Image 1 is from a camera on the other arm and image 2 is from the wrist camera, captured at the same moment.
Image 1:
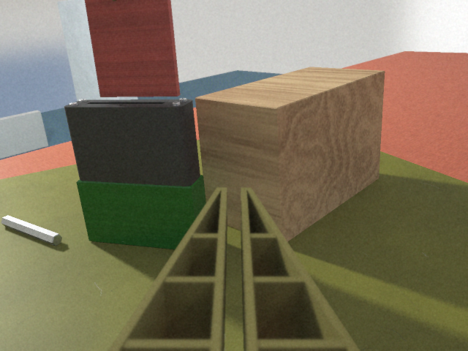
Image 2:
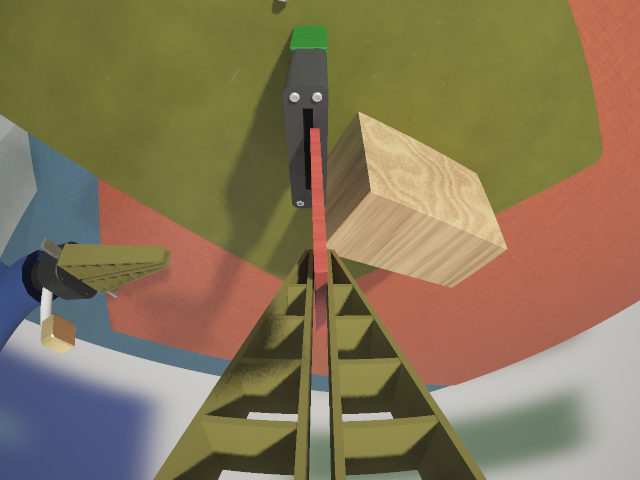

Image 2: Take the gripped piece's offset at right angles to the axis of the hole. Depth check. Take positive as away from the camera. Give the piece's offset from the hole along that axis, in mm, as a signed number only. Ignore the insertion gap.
+8.7
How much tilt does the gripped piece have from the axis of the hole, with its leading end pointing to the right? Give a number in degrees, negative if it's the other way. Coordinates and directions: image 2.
-2
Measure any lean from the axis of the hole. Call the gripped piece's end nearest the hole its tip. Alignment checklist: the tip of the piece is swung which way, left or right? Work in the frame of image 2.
left
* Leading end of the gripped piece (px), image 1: (139, 96)
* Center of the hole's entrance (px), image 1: (125, 102)
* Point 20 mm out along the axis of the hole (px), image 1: (119, 70)
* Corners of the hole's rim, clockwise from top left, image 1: (85, 104), (90, 102), (166, 101), (162, 103)
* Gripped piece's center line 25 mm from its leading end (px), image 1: (133, 54)
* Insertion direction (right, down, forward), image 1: [0.07, 0.93, 0.37]
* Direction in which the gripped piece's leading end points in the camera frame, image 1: [0.06, 0.94, 0.34]
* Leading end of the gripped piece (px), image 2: (315, 169)
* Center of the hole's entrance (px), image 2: (308, 152)
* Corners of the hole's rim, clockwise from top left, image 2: (302, 108), (313, 108), (314, 189), (305, 189)
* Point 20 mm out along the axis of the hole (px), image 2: (308, 178)
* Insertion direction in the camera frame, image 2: [0.00, -0.80, 0.60]
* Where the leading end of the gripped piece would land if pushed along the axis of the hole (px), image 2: (315, 165)
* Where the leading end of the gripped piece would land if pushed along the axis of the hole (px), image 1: (140, 101)
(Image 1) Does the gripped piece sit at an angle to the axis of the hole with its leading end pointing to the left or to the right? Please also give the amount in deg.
1 deg left
